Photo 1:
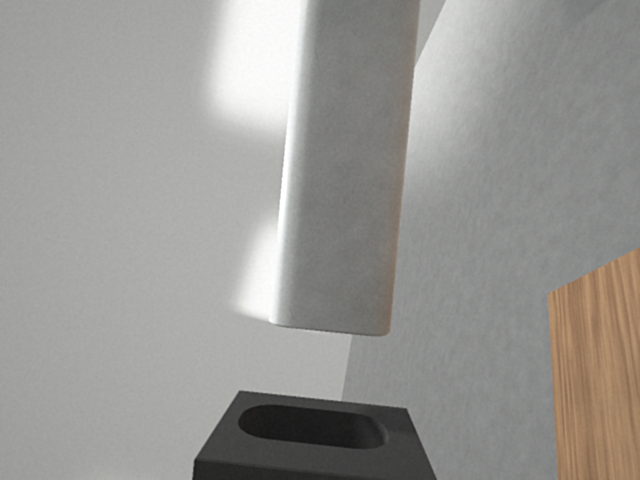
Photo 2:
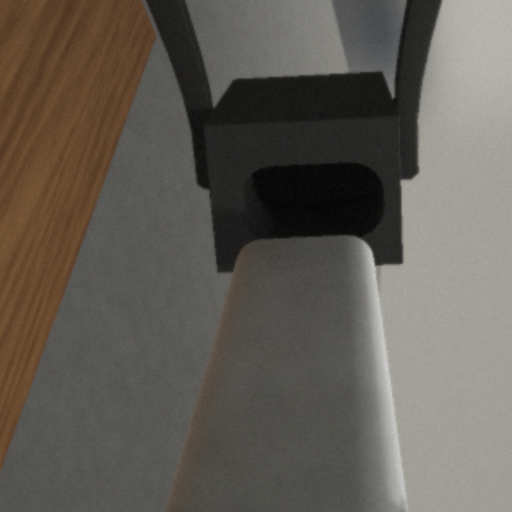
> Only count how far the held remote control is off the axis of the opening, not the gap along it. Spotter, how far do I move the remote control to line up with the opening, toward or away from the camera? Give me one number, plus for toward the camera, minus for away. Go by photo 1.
+9.8 mm

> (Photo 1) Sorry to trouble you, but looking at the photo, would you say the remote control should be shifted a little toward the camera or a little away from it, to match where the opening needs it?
toward

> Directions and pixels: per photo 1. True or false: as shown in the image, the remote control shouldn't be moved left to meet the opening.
False
